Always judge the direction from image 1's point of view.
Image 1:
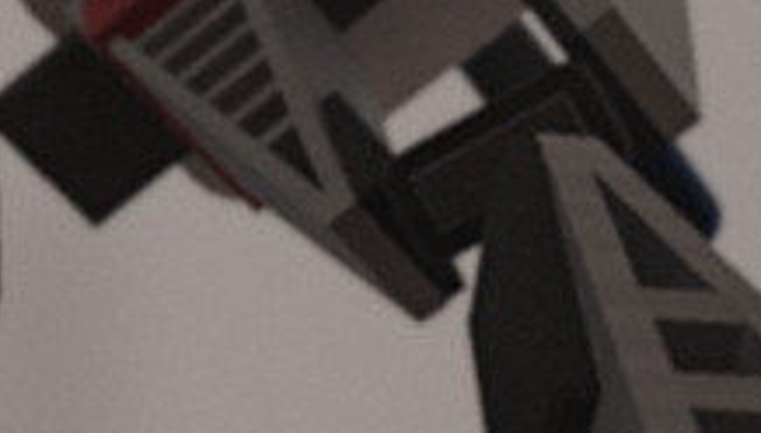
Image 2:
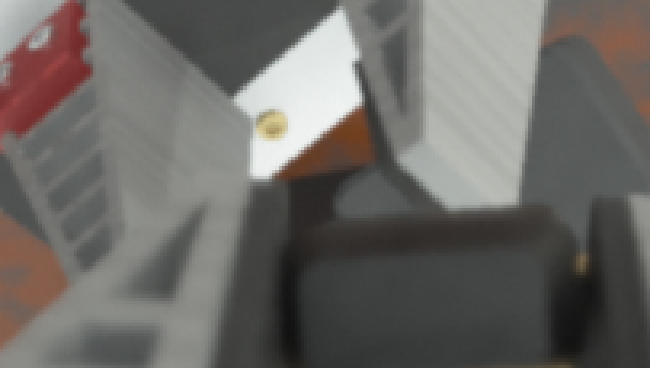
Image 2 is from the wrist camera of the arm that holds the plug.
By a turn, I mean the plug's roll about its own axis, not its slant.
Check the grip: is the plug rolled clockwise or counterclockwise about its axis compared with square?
Clockwise
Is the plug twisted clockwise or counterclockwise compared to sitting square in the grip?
Clockwise
